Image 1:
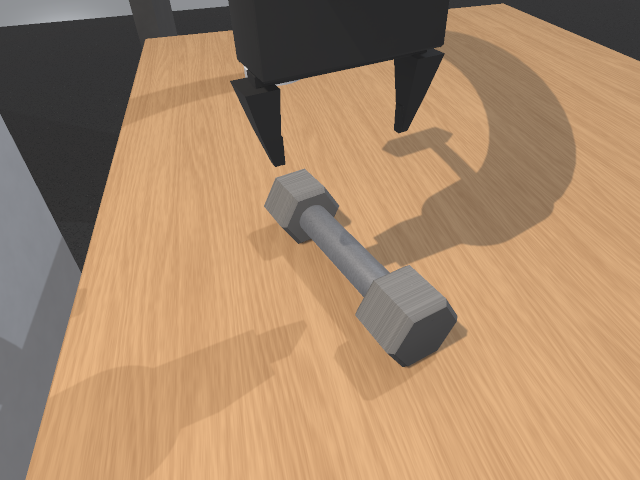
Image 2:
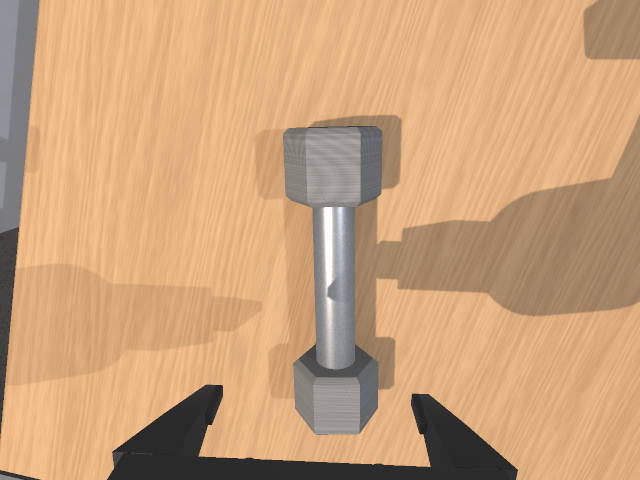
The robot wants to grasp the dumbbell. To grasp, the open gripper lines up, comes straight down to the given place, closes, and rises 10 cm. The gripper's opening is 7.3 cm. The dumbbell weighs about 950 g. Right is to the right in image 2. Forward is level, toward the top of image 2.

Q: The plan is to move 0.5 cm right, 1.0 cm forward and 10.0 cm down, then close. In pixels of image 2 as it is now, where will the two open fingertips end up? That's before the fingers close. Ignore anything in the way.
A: (270, 276) and (389, 281)

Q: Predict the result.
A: It's held firmly, and lifts cleanly.
